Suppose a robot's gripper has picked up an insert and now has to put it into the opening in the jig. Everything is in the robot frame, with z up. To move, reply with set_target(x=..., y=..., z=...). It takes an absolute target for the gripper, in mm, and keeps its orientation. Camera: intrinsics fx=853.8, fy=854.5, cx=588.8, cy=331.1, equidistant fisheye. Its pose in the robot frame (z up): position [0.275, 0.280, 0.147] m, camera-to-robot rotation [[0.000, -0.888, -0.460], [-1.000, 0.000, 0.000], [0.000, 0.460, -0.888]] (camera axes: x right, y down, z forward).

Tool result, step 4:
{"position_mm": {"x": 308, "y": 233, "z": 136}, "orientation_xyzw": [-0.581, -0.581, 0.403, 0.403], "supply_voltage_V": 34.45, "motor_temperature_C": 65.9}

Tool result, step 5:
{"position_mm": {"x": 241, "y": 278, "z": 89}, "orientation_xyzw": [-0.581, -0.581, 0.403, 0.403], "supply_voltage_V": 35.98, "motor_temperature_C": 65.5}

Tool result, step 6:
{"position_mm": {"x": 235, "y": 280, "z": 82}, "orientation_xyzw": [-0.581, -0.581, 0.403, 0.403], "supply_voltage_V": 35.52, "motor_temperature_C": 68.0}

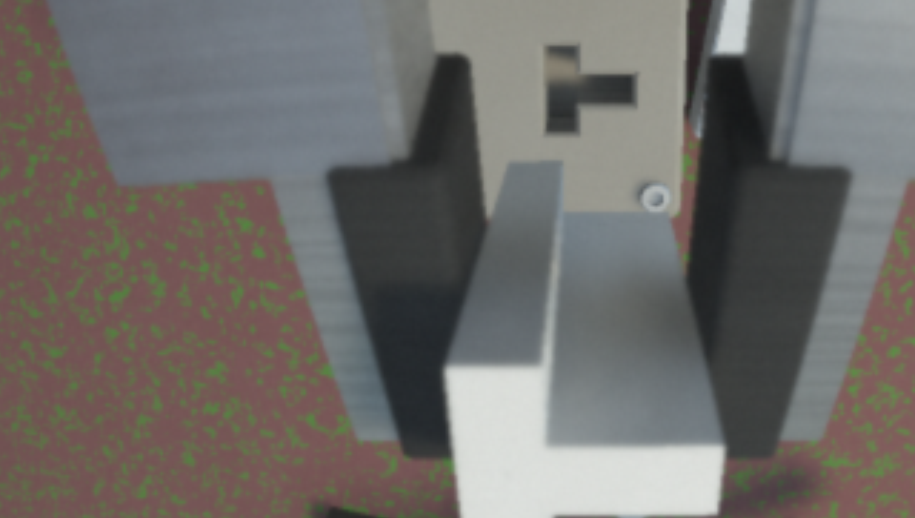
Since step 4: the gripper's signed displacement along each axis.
{"x": -73, "y": 47, "z": -54}
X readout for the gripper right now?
235
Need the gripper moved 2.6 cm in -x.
set_target(x=209, y=280, z=82)
